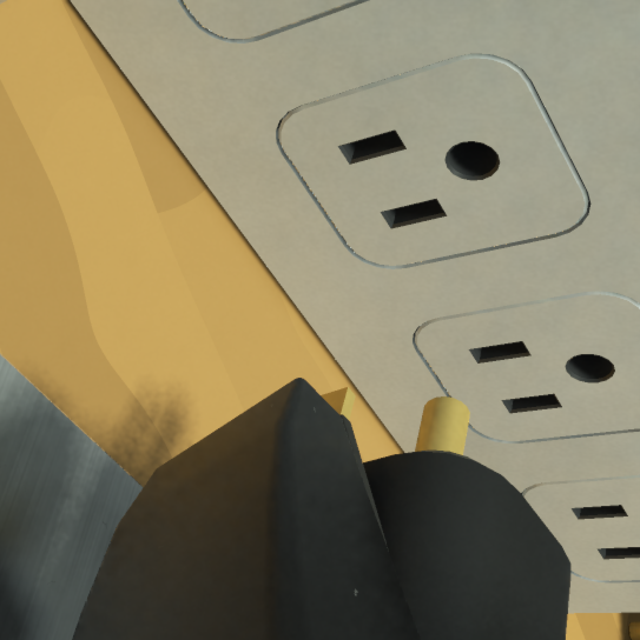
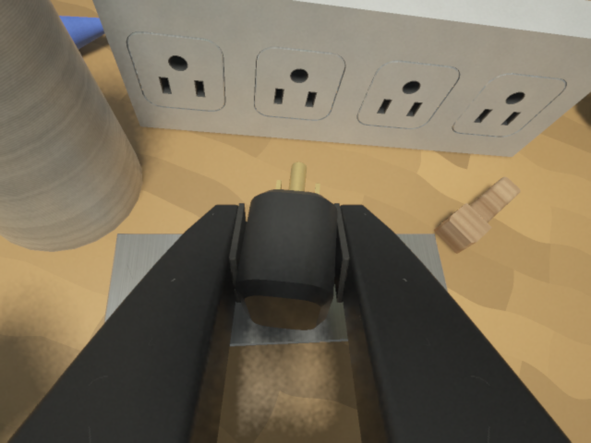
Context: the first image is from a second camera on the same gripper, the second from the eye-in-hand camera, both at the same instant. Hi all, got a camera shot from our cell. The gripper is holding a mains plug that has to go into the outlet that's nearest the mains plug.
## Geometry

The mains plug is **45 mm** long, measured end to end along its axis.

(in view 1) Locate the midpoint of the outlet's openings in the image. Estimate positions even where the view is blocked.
(429, 172)

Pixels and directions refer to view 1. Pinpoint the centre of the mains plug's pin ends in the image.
(399, 422)

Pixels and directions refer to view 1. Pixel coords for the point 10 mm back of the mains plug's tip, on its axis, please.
(383, 491)

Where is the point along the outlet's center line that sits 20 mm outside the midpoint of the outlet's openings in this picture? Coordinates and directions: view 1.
(402, 284)

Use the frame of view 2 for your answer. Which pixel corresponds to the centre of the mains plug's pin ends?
(298, 177)

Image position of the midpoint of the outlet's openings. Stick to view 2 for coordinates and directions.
(296, 88)

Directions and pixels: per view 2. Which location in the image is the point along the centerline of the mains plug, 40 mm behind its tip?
(285, 297)

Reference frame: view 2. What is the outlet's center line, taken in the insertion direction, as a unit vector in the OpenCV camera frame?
[0.00, -0.91, 0.40]

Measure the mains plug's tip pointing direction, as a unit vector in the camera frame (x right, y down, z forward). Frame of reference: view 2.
[0.11, -0.87, 0.47]

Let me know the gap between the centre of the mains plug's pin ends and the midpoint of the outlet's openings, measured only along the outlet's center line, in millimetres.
41.8 mm

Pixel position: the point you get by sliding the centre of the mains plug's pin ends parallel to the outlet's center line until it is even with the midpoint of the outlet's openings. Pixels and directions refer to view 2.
(297, 80)

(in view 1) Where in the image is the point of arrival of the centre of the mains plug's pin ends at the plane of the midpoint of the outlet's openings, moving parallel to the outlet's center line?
(455, 163)

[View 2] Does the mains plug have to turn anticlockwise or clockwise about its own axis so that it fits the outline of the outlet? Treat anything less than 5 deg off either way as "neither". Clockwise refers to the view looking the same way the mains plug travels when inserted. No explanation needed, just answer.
Clockwise

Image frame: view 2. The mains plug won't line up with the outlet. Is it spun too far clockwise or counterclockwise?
It's spun 7.4° too far counterclockwise.

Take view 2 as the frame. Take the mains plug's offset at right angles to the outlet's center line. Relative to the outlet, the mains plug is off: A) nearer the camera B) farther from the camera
A

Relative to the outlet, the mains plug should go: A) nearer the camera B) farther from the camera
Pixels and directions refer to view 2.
B

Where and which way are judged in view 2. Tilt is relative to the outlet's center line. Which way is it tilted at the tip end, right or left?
right

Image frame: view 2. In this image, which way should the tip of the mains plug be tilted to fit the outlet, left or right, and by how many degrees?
Left, 5.9 degrees

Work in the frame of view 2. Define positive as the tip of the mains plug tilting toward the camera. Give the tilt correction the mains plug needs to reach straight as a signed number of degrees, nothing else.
4.7

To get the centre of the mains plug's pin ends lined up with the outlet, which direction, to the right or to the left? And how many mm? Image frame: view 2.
Left, 0.3 mm

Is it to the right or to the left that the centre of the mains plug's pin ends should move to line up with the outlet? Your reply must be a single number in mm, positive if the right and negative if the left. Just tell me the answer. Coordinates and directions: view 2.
-0.3
